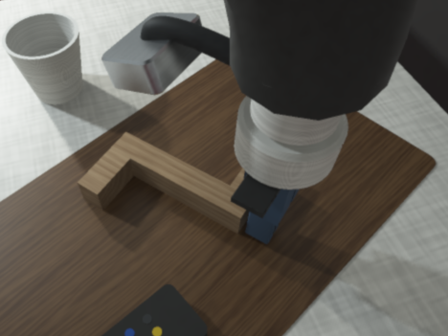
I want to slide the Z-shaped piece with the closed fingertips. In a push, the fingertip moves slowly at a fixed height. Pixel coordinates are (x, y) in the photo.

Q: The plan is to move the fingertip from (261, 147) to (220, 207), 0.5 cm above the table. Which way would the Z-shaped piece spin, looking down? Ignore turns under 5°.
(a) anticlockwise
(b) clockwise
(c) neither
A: b
